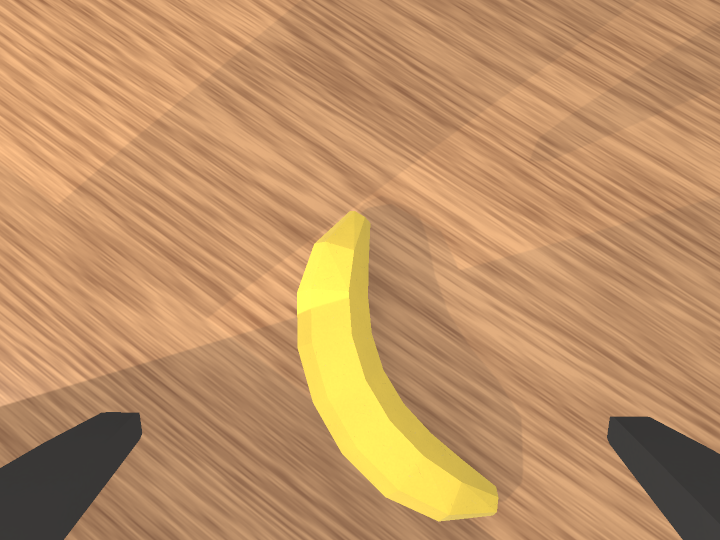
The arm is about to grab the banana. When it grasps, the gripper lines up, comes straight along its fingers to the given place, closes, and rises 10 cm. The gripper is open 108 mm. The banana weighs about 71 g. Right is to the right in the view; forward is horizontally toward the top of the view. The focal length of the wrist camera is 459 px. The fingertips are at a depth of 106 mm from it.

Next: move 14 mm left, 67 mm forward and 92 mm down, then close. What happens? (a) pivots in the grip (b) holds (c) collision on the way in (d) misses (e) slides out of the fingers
b
